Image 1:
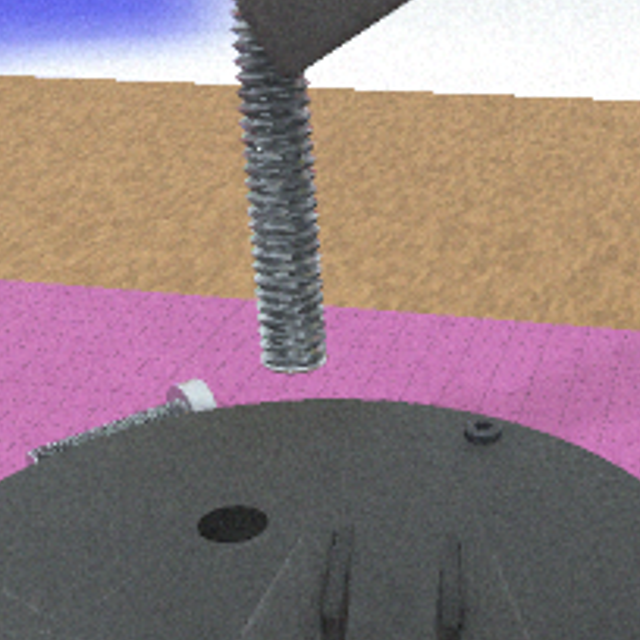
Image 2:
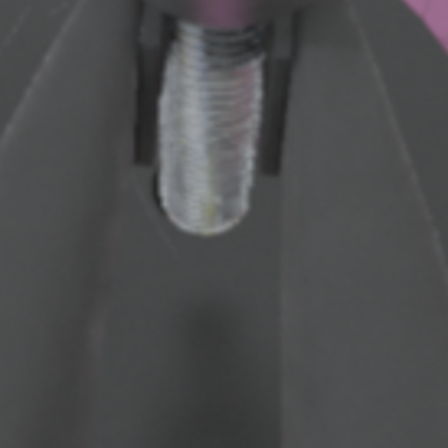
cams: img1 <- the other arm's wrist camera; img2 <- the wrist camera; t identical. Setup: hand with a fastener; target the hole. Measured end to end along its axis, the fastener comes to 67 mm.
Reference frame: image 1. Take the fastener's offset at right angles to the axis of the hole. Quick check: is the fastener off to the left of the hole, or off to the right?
It's off to the right.

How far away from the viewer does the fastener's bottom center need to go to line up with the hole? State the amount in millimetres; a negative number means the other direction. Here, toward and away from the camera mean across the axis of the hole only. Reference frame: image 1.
-1.3

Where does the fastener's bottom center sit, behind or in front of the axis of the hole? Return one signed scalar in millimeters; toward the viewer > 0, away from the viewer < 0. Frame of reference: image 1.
-1.3

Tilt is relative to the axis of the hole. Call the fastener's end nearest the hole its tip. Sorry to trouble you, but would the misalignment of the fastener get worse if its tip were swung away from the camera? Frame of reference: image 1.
No

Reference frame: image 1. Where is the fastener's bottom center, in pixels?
(294, 362)

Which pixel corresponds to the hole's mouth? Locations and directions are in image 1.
(232, 523)

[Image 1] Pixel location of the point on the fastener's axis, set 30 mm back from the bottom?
(278, 151)

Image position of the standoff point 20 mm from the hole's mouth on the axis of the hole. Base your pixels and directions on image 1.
(218, 409)

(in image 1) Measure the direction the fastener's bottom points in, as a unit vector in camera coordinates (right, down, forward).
[0.02, 0.85, 0.52]

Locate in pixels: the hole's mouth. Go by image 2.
(193, 186)

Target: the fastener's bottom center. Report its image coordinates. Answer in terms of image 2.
(204, 195)

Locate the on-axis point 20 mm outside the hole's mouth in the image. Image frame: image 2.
(190, 123)

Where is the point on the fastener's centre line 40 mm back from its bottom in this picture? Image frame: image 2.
(218, 25)

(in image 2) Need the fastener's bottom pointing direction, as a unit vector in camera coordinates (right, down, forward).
[-0.06, 0.51, 0.86]

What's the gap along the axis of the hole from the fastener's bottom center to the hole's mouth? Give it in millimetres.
25.9 mm

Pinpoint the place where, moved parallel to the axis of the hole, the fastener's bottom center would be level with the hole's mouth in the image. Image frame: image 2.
(207, 269)

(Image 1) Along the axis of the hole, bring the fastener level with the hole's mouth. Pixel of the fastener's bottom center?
(306, 512)
